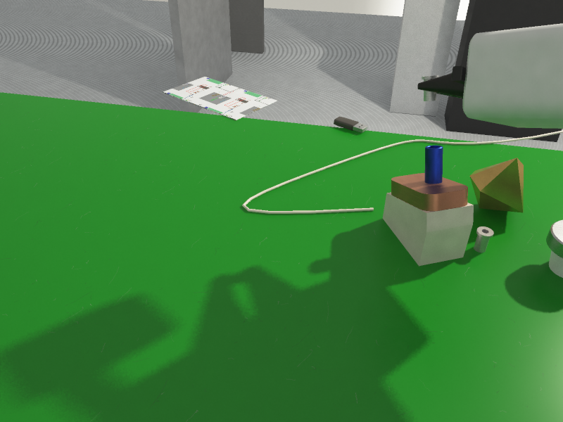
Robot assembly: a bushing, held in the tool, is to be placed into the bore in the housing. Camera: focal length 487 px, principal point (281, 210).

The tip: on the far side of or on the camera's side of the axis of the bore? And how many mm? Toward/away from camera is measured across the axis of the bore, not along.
Can't tell exactly from this view: somewhere between 8.0 mm to the camera's side and 9.0 mm to the far side. A closer look or another angle would help.
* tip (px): (429, 100)
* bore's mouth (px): (433, 146)
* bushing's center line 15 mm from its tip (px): (430, 79)
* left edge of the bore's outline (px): (427, 146)
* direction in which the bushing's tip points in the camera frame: [0.08, 0.96, 0.25]
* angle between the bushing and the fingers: 91°
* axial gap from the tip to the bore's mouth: 33.2 mm
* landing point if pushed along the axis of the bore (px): (429, 146)
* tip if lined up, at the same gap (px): (434, 100)
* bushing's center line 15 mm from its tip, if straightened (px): (430, 79)
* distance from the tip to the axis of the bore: 3.7 mm
